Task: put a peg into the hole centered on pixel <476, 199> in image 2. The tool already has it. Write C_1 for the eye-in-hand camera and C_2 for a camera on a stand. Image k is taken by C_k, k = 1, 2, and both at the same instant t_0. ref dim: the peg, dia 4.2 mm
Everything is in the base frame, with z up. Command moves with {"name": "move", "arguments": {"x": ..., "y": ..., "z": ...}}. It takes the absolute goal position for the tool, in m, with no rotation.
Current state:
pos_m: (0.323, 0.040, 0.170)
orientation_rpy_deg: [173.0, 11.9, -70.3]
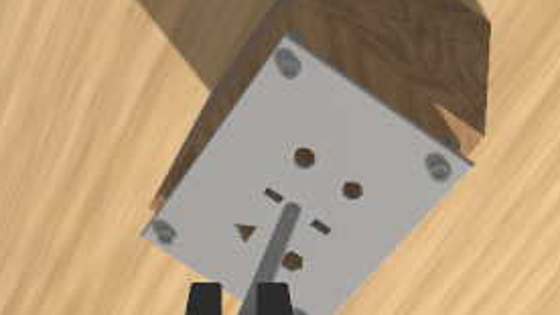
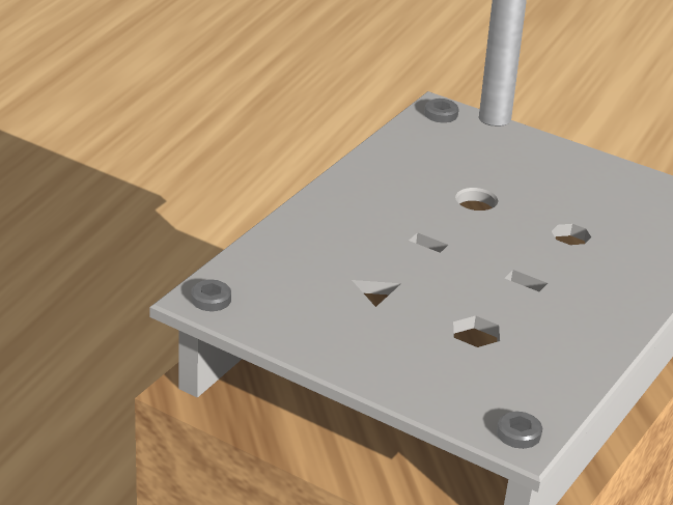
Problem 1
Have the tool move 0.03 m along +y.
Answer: {"name": "move", "arguments": {"x": 0.323, "y": 0.070, "z": 0.170}}
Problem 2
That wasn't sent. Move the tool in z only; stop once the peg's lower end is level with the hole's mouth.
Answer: {"name": "move", "arguments": {"x": 0.323, "y": 0.040, "z": 0.154}}
